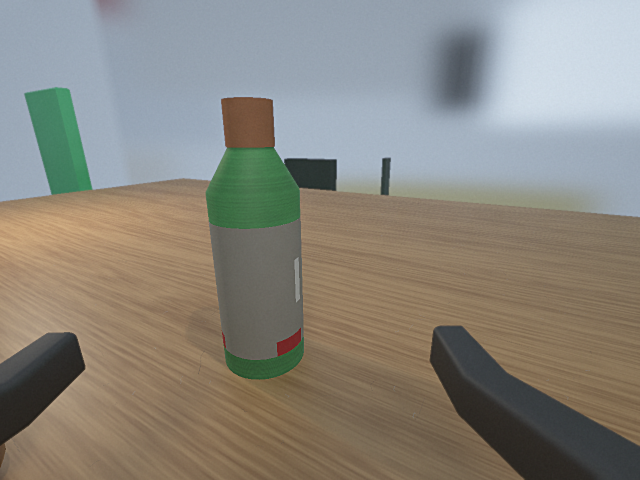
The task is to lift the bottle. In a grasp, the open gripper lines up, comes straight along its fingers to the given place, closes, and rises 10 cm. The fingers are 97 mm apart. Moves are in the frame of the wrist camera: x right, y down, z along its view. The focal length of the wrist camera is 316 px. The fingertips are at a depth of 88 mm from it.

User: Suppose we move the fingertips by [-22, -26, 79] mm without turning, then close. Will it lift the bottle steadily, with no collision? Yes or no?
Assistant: No

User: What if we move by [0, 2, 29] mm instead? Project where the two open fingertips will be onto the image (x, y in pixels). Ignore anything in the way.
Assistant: [140, 329] and [403, 324]

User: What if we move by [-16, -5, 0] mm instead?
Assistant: [25, 334] and [374, 328]

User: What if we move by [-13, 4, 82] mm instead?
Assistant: [172, 305] and [353, 302]
